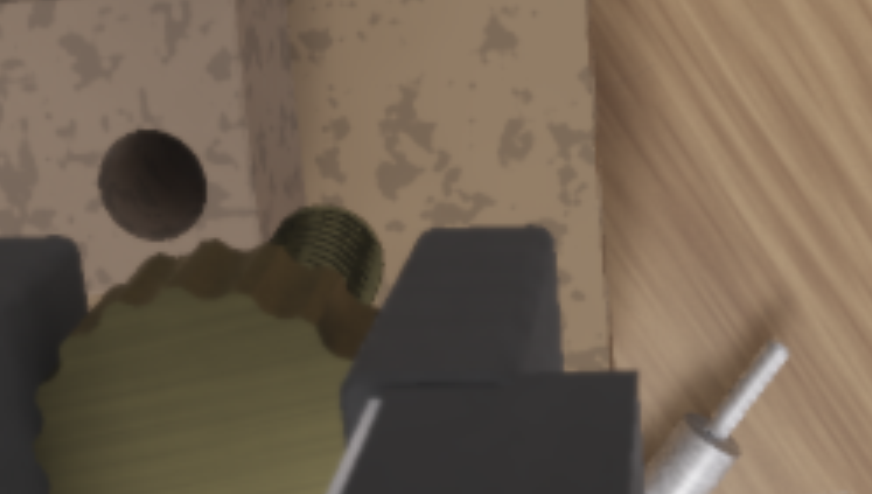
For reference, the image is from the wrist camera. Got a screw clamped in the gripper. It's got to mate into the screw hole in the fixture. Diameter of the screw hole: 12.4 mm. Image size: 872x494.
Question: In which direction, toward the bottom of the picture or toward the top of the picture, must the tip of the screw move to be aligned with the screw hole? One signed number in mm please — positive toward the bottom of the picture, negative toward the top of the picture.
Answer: -5.1

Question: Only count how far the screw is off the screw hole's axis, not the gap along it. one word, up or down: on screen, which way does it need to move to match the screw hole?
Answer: up

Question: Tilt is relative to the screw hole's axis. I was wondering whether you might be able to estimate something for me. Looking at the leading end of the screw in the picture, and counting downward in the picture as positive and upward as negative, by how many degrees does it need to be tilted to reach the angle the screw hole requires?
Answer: +2.7°

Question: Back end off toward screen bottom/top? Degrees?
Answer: Toward screen bottom, 2.7°

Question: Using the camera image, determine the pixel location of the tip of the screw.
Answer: [328, 258]

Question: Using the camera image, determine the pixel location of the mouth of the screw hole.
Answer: [152, 185]

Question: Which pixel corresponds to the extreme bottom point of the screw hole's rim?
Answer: [157, 241]

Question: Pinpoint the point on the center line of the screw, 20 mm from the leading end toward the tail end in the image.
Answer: [286, 337]

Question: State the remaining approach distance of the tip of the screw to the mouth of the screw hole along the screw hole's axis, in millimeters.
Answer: 9.0 mm

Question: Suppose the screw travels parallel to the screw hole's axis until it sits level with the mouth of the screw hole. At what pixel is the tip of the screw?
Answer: [342, 232]
